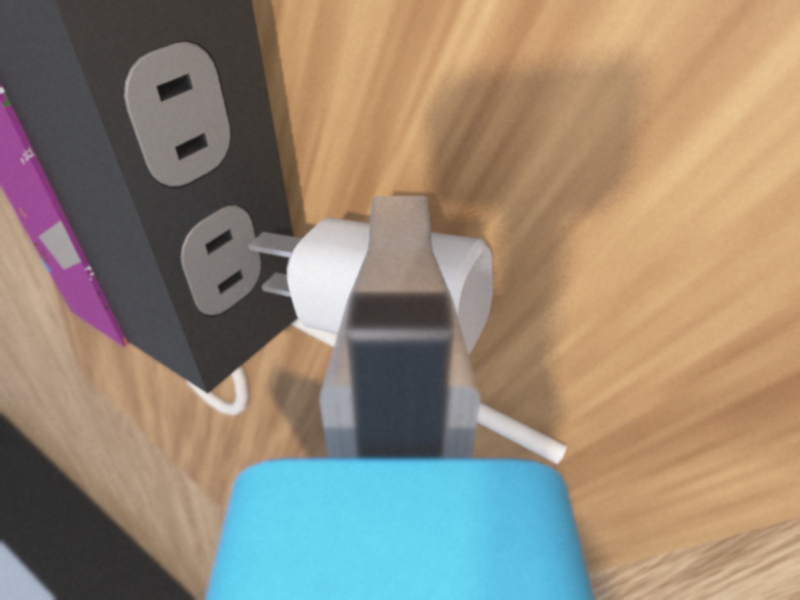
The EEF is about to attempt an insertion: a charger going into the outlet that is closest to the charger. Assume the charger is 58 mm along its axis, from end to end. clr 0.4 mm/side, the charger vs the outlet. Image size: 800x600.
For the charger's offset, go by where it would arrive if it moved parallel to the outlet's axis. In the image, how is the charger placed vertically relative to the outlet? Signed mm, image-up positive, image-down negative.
+4.3 mm
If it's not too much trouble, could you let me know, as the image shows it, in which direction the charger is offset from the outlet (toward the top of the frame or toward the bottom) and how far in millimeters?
Toward the top of the frame, 4.3 mm
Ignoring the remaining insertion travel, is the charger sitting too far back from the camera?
Yes.
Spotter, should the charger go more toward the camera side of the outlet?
Yes
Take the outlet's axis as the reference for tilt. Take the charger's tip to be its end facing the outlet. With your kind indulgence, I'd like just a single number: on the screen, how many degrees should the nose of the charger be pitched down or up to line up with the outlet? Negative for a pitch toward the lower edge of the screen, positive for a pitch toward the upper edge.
+12°
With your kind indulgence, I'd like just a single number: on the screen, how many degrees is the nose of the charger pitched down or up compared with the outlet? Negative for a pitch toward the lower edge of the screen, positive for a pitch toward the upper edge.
-12°
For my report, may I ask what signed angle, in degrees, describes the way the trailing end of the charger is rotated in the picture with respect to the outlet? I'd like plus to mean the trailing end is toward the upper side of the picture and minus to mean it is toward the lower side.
+12°
